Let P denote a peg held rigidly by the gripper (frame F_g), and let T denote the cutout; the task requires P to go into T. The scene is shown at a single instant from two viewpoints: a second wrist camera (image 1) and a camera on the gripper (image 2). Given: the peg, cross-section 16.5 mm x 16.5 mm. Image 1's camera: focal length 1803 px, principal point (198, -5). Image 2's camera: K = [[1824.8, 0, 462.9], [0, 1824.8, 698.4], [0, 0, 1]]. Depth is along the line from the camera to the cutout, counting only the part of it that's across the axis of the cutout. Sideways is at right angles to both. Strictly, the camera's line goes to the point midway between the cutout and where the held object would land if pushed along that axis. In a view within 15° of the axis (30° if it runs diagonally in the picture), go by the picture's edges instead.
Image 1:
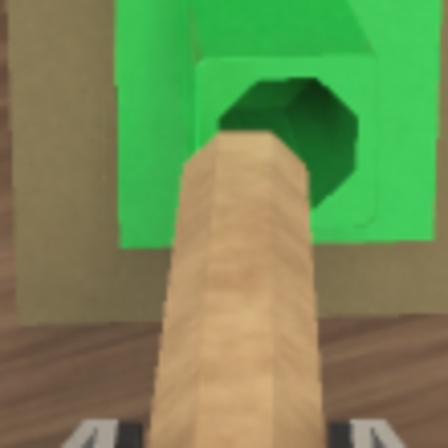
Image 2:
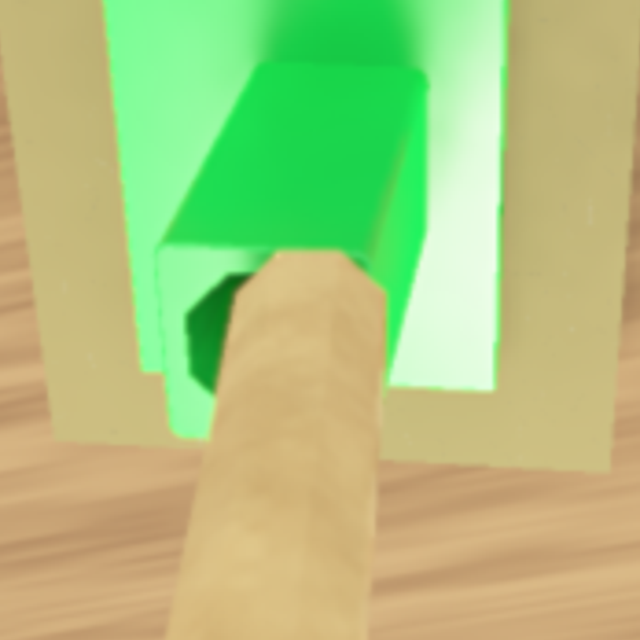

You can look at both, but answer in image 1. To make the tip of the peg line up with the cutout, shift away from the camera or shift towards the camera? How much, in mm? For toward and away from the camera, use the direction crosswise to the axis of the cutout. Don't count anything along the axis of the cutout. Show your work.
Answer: Image 1: tip at (244, 190), cutout at (287, 144)
Image 2: tip at (312, 320), cutout at (266, 349)
Let g be the gap along the axis, d the offset away from image 1's camera, and s the offset to the right in image 1
s ≈ -7.1 mm
In image 1 it looks 4.3 mm out along the axis: 0.37 g + 0.93 d + 0.04 s = 4.3
In image 2 it looks -5.0 mm out along the axis: 0.48 g - 0.72 d + 0.5 s = -5.0
Solving: g = 2.7 mm, d = 3.8 mm
So: towards, 3.8 mm
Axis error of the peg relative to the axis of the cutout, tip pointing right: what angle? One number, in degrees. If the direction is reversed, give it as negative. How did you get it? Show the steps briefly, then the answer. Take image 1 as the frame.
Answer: Tip at (244, 190)
50 mm back along its center line: (240, 352)
If it were straight, that would be at (281, 366)
The difference has a component of 36.9 px left
At about 9.27 px/mm, that's 36.9 / 9.27 = 4.0 mm
Its tail end leans asin(4.0 / 50) = 5° that way, so its tip points right
So: 5
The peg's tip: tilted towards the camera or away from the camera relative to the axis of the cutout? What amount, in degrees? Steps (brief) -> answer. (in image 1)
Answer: Tip at (244, 190)
50 mm back along its center line: (240, 352)
If it were straight, that would be at (281, 366)
The difference has a component of 22.0 px towards the camera
At about 8.36 px/mm, that's 22.0 / 8.36 = 2.6 mm
Its tail end leans asin(2.6 / 50) = 3° that way, so its tip points away from the camera
So: away, 3°
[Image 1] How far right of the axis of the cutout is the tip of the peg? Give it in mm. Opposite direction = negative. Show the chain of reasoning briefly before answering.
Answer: Tip at (244, 190), cutout at (287, 144)
Gap along the axis ≈ 2.7 mm
Pushed straight in, it lands at (243, 182)
Its miss has a component of 52.1 px left
Scale that way ≈ 7.37 px/mm
Offset = 52.1 / 7.37 = 7.1 mm
So: -7.1
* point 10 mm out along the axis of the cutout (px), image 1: (295, 172)
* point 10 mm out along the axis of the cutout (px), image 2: (250, 390)
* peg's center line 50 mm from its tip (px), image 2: (277, 580)
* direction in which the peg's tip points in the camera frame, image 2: [0.00, -0.63, 0.77]
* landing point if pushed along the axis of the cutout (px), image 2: (316, 309)
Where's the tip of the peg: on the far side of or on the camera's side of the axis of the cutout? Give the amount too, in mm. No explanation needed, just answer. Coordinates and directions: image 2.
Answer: camera's side, 7.1 mm
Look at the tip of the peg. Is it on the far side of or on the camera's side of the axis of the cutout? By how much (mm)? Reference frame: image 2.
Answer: camera's side, 7.1 mm
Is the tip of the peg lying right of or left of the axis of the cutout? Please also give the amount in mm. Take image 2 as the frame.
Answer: right, 3.7 mm
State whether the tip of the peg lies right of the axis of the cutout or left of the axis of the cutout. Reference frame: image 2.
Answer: right
